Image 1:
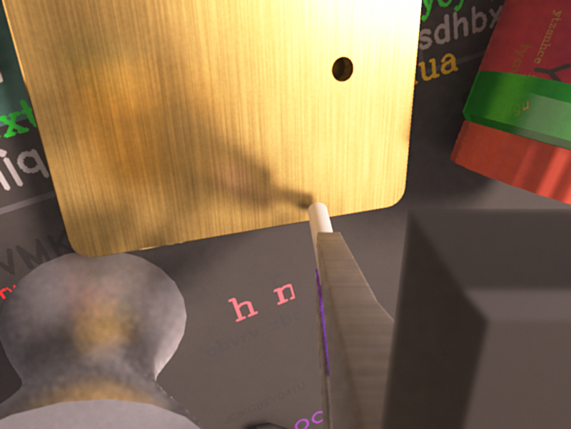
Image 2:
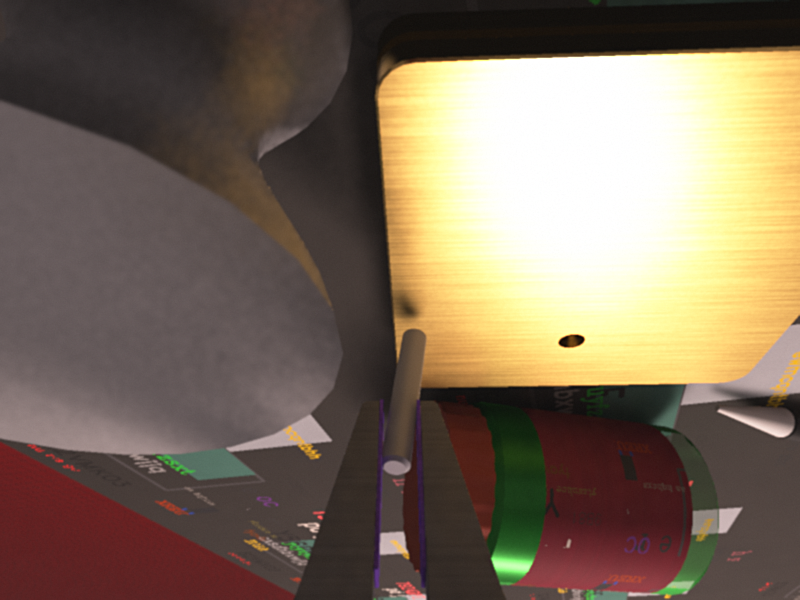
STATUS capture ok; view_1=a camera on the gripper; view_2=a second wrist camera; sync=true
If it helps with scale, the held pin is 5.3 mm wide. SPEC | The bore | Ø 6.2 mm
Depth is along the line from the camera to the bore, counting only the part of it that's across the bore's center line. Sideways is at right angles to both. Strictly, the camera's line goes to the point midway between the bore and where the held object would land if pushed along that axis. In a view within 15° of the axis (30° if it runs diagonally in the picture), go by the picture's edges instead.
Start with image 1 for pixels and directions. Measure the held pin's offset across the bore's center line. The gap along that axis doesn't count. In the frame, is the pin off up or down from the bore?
down
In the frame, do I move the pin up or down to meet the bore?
up
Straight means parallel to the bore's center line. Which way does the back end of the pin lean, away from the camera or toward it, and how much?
Toward the camera, 10 degrees.
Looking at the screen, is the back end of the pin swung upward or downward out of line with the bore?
downward
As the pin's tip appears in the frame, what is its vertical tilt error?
Tip tilted up
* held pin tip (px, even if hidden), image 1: (317, 209)
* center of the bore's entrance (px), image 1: (342, 69)
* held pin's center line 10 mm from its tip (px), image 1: (321, 228)
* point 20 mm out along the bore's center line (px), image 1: (382, 77)
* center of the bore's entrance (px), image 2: (571, 341)
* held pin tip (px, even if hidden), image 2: (414, 335)
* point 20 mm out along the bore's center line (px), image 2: (587, 420)
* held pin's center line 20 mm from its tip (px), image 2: (404, 403)
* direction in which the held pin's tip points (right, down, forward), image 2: [0.12, -0.61, 0.78]
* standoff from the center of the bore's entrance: 3 mm
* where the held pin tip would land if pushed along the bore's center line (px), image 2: (414, 323)
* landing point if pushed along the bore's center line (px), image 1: (312, 205)
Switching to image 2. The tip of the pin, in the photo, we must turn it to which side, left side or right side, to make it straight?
left
